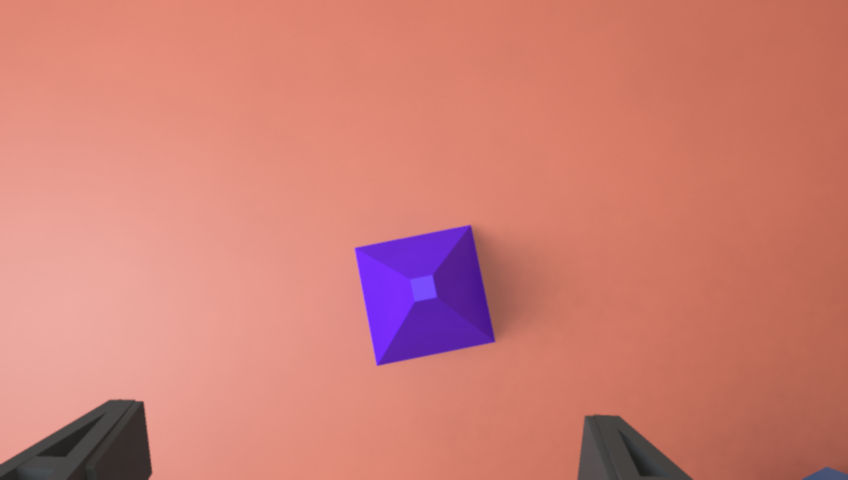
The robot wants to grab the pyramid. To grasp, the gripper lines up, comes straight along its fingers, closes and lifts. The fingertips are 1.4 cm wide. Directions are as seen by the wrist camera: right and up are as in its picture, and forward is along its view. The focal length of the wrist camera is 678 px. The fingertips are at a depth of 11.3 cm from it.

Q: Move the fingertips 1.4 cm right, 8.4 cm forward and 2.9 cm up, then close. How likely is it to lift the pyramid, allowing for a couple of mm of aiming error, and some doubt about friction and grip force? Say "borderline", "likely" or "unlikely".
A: likely

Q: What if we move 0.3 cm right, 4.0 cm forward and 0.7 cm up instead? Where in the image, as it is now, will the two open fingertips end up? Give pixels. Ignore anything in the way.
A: (235, 352) and (553, 362)

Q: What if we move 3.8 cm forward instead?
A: (218, 387) and (540, 397)

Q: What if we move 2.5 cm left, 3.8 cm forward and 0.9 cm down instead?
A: (104, 429) and (426, 440)

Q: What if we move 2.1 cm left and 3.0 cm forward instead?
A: (106, 395) and (446, 406)

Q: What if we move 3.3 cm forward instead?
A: (211, 392) and (544, 403)

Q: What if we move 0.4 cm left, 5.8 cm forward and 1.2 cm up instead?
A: (227, 324) and (512, 333)
